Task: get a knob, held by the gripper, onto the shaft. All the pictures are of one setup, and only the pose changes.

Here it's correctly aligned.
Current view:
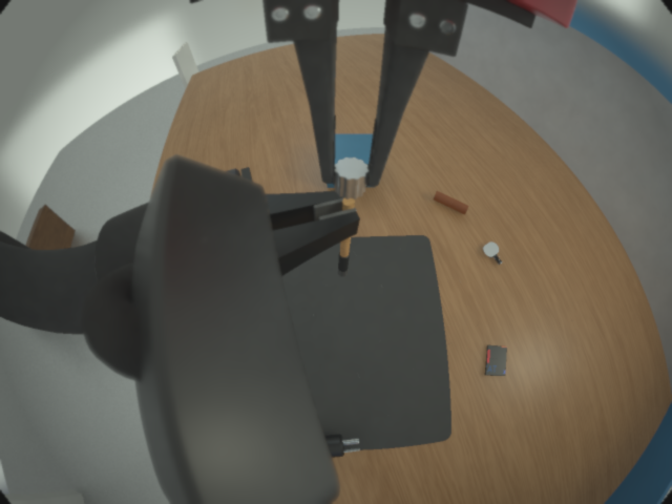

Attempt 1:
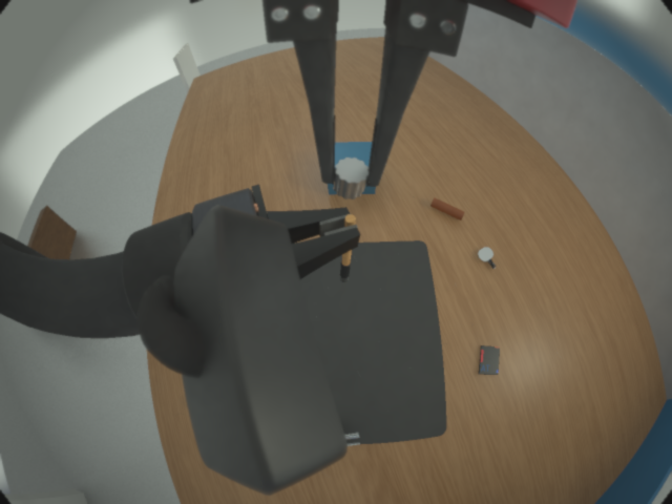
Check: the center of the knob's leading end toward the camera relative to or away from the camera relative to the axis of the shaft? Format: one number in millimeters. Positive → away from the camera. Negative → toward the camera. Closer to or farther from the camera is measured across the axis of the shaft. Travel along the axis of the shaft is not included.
-2.4

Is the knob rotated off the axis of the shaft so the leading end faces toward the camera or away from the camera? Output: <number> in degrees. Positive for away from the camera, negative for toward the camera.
7

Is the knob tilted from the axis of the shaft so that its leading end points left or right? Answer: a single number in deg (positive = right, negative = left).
-5
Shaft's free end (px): (350, 218)
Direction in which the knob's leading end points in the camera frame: [-0.08, 0.37, 0.93]

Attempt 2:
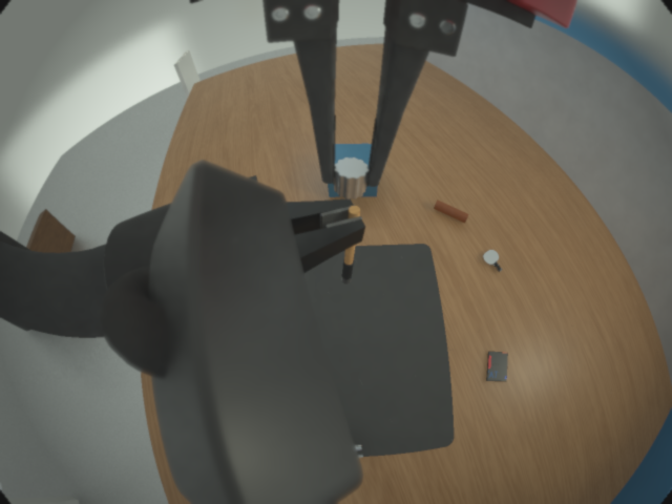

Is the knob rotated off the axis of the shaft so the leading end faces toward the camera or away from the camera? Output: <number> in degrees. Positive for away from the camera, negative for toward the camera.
0

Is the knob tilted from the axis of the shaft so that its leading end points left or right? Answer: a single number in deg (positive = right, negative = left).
0
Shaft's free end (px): (354, 209)
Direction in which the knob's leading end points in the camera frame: [-0.02, 0.53, 0.85]
